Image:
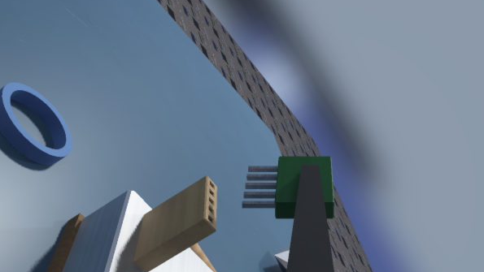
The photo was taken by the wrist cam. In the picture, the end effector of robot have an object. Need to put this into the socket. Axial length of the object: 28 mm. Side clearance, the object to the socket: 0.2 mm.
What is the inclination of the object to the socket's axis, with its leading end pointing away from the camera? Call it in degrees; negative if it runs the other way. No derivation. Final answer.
-8
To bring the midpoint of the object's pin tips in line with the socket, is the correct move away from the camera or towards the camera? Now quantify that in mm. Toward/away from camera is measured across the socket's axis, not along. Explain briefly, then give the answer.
Leading end at [245, 185], socket at [211, 201]
Gap along the axis ≈ 11.5 mm
Pushed straight in, it lands at [215, 204]
Its miss has a component of 2.2 px away from the camera
Scale that way ≈ 1.04 px/mm
Offset = 2.2 / 1.04 = 2.1 mm
=> Towards, 2.1 mm
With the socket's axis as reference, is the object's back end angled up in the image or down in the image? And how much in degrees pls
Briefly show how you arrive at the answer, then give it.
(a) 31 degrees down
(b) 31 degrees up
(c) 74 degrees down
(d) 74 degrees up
Leading end at [245, 185]
20 mm back along its center line: [308, 185]
If it were straight, that would be at [298, 153]
The difference has a component of 33.3 px down in the image
At about 3.19 px/mm, that's 33.3 / 3.19 = 10.4 mm
Its back end leans asin(10.4 / 20) = 31° that way, so its leading end points up in the image
=> a
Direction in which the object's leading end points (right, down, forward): [-1.00, 0.00, 0.00]
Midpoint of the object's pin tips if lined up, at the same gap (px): [241, 183]
